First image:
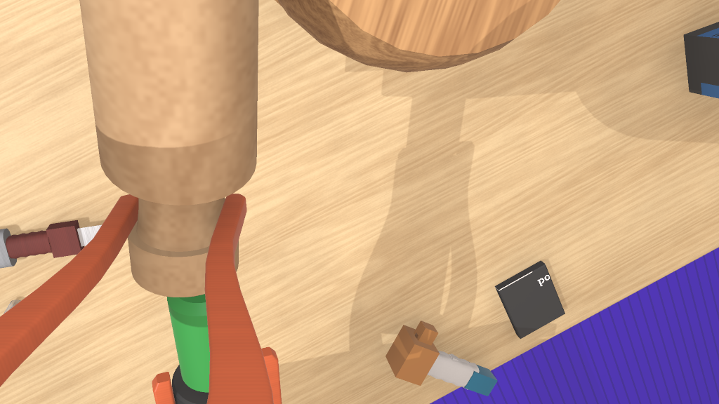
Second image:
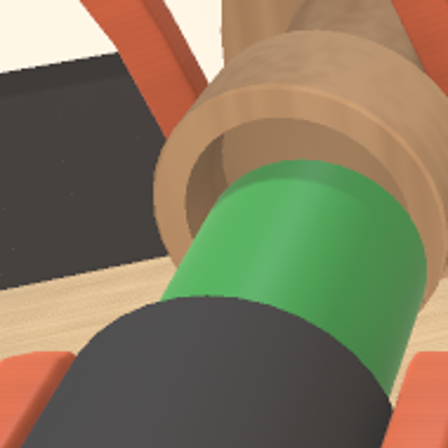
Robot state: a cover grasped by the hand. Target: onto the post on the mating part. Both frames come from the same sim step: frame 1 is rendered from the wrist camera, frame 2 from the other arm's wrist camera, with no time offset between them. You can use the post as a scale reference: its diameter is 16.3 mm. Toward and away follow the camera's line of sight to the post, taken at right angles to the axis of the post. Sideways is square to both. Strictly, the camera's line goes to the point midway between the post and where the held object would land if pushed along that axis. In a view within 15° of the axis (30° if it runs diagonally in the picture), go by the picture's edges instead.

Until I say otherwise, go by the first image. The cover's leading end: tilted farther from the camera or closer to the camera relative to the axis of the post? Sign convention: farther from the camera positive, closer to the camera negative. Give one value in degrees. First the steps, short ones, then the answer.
If it were straight, the cover would be seen about 56° from end-on
It's seen about 54° from end-on
Its back end leans 56 - 54 = 2° closer to the camera, so its leading end points farther from the camera
Answer: 2
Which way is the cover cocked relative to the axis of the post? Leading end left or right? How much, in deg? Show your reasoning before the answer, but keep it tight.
Leading end at (186, 265)
50 mm back along its center line: (173, 42)
If it were straight, that would be at (148, 40)
The difference has a component of 24.2 px right
At about 5.74 px/mm, that's 24.2 / 5.74 = 4.2 mm
Its back end leans asin(4.2 / 50) = 5° that way, so its leading end points left
Answer: 5 degrees left
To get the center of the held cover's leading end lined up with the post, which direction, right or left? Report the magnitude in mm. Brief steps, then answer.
Leading end at (186, 265), post at (203, 285)
Gap along the axis ≈ 5.9 mm
Pushed straight on, it lands at (189, 286)
Its miss has a component of 13.3 px left
Scale that way ≈ 4.59 px/mm
Offset = 13.3 / 4.59 = 2.9 mm
Answer: 2.9 mm right
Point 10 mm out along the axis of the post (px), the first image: (197, 249)
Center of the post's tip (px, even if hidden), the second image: (320, 250)
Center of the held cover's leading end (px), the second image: (299, 223)
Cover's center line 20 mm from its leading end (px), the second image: (367, 112)
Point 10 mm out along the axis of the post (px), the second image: (346, 192)
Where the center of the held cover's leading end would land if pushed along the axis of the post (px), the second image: (282, 257)
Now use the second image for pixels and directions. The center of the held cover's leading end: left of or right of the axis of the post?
Left
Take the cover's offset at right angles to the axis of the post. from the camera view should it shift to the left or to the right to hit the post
to the right
